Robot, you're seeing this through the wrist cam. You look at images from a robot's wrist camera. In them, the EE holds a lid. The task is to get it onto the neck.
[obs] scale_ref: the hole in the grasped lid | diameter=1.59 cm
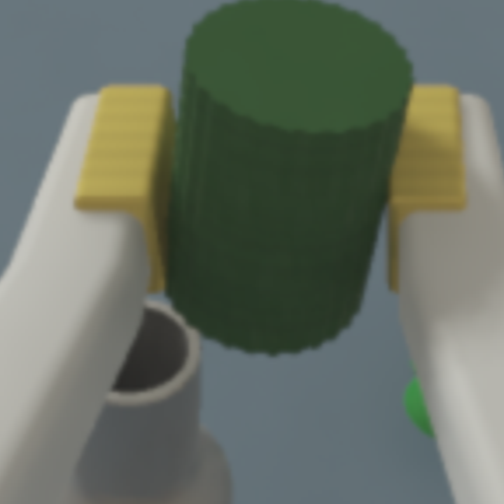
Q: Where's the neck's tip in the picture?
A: [131, 348]
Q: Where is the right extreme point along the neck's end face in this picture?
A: [202, 348]
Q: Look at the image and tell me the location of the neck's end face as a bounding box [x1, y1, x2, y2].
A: [60, 296, 202, 403]
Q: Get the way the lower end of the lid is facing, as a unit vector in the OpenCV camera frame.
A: [-0.17, 0.76, 0.62]
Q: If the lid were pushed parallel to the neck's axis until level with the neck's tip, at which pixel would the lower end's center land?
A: [259, 346]
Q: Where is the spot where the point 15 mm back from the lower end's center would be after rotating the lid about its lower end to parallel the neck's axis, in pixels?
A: [271, 174]
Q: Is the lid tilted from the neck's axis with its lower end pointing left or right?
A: left
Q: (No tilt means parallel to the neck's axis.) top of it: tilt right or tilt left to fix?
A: left
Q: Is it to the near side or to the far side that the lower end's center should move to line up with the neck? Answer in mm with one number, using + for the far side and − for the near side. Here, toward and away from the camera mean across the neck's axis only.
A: -0.4
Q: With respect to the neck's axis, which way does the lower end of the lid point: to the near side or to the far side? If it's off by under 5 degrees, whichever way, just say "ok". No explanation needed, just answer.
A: ok
